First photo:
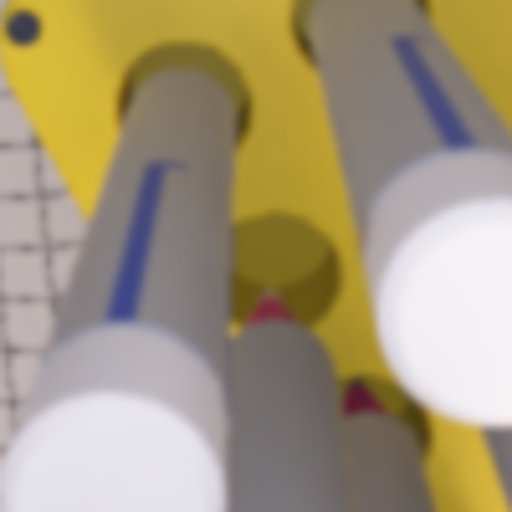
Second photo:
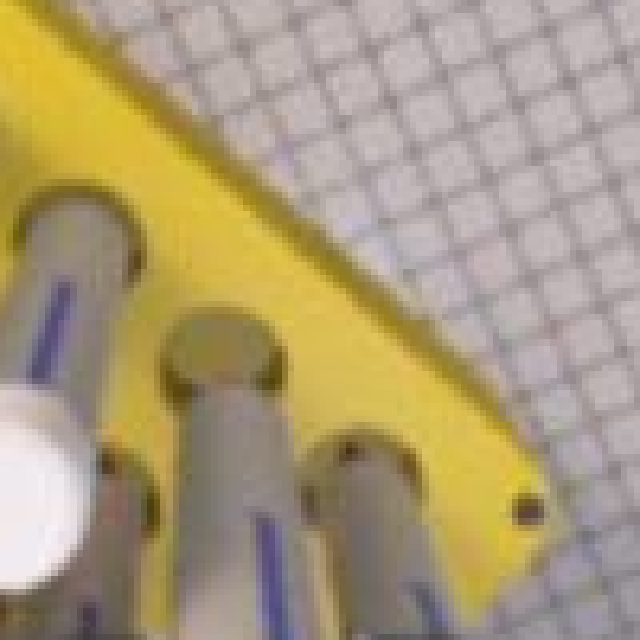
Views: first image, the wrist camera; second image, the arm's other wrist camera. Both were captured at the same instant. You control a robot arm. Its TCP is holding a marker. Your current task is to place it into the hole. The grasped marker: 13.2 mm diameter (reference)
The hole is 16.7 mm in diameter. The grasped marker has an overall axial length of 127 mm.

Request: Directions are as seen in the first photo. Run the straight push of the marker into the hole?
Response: Yes. It's lined up and straight, so slide it straight in.
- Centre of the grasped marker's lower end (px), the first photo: (270, 293)
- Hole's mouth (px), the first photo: (276, 276)
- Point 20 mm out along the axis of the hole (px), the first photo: (279, 332)
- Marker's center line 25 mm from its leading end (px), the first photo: (274, 371)
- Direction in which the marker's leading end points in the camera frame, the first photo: [0.06, -0.18, 0.98]
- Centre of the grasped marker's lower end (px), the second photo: (228, 378)
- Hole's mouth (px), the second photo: (222, 369)
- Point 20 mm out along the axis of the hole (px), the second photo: (224, 411)
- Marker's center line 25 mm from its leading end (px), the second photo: (232, 434)
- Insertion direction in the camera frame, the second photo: [0.00, -0.23, 0.97]
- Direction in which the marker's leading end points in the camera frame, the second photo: [0.00, -0.23, 0.97]
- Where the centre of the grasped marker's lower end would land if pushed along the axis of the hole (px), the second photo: (227, 366)
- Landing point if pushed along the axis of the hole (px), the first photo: (269, 277)
